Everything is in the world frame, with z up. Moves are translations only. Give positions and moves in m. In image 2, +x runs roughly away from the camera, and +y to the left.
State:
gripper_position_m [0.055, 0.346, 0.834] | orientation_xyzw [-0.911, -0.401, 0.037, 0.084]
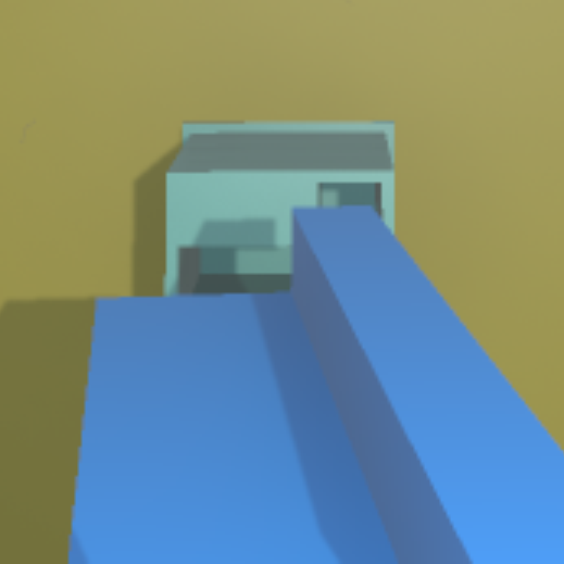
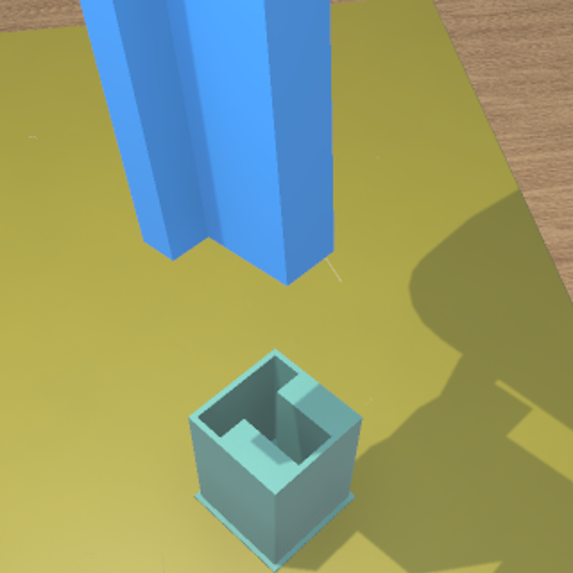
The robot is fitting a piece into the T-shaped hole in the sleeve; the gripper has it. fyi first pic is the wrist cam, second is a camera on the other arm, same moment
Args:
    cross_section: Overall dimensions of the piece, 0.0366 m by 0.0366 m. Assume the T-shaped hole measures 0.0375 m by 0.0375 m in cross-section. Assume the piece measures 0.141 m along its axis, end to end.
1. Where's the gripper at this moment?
[0.055, 0.346, 0.834]
